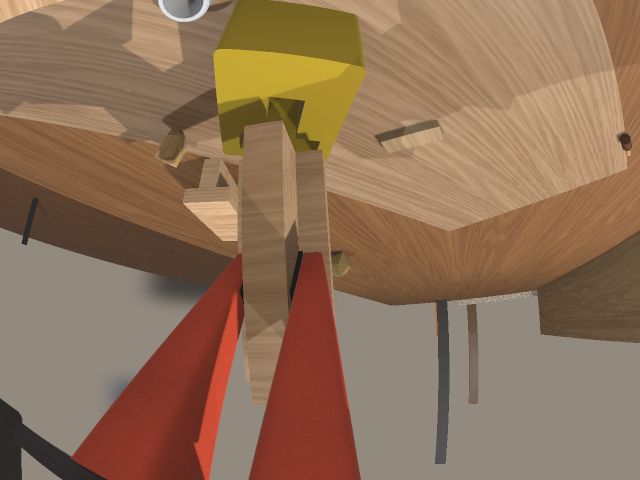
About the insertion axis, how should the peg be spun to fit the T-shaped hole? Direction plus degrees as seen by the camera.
CW 18°
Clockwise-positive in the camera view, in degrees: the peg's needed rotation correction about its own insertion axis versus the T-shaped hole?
18°
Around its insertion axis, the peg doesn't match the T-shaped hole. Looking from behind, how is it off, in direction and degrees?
Counter-clockwise by 18°
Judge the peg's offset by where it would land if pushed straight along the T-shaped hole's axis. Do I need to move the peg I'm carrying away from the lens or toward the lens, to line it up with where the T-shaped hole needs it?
I need to move it away from the lens.
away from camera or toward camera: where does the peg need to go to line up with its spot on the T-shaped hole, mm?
away from camera, 2.0 mm
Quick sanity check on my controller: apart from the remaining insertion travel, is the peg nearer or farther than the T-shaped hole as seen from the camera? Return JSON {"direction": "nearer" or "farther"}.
{"direction": "nearer"}
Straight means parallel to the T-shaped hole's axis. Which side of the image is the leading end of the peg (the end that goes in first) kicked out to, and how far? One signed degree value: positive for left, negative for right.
5°
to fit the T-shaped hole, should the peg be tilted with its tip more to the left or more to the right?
right
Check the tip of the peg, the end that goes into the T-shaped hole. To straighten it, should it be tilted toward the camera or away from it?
Away from it
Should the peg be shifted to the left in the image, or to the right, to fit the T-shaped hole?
It should be shifted to the right.
